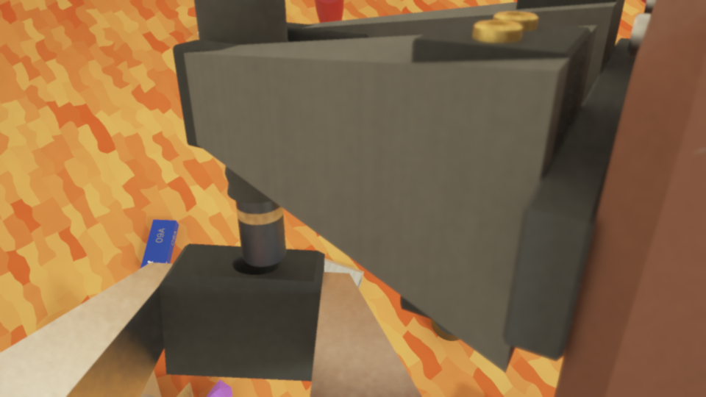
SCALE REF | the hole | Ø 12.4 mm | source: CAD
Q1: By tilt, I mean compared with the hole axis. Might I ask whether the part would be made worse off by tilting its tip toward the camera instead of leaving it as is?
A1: No

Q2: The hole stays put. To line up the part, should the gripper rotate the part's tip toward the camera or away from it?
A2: Rotate the tip 6° toward the camera.

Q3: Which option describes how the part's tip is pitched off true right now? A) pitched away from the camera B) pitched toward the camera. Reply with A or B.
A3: A

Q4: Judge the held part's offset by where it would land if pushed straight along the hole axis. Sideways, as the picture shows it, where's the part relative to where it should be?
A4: Too far right

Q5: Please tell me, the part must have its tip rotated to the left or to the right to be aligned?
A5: To the left.

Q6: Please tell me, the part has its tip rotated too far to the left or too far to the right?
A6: Too far to the right.

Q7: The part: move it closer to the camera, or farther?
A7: Farther
